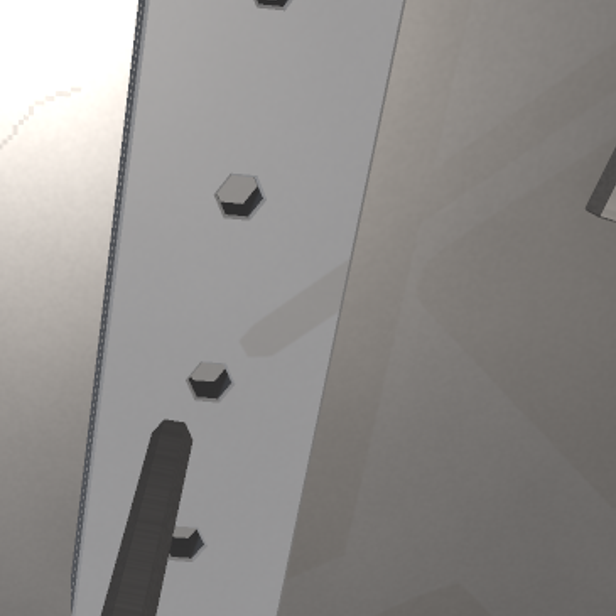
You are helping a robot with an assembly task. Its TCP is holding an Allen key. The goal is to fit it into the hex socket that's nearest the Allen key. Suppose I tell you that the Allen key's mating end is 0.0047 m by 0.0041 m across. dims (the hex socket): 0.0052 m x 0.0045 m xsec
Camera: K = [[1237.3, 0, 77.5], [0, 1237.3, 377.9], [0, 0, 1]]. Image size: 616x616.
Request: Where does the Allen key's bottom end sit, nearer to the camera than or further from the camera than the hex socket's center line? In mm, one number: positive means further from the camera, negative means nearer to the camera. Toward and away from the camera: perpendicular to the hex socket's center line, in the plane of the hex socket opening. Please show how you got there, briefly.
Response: Tip at [172, 435], hex socket at [210, 382]
Gap along the axis ≈ 10.5 mm
Pushed straight in, it lands at [165, 394]
Its miss has a component of 3.0 px further from the camera
Scale that way ≈ 7.49 px/mm
Offset = 3.0 / 7.49 = 0.4 mm
Answer: +0.4
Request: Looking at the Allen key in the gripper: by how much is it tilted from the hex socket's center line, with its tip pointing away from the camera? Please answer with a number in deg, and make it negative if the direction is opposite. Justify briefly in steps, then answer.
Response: Tip at [172, 435]
30 mm back along its center line: [135, 586]
If it were straight, that would be at [198, 593]
The difference has a component of 14.4 px nearer to the camera
At about 9.18 px/mm, that's 14.4 / 9.18 = 1.6 mm
Its tail end leans asin(1.6 / 30) = 3° that way, so its tip points further from the camera
Answer: +3
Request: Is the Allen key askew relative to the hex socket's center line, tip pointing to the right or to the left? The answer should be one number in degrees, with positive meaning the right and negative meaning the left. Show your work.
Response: Tip at [172, 435]
30 mm back along its center line: [135, 586]
If it were straight, that would be at [198, 593]
The difference has a component of 60.1 px to the left
At about 11.07 px/mm, that's 60.1 / 11.07 = 5.4 mm
Its tail end leans asin(5.4 / 30) = 10° that way, so its tip points to the right
Answer: +10
